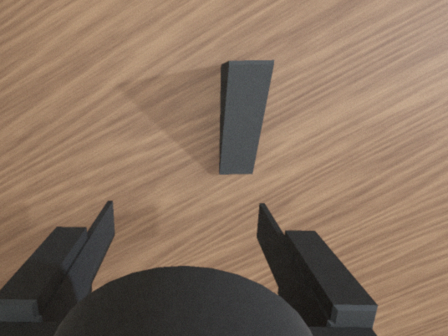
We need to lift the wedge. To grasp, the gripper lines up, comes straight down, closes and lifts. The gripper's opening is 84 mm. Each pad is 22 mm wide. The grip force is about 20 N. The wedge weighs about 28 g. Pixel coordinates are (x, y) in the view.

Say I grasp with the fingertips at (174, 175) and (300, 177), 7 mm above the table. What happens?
A finger catches its edge, and pushes it aside.
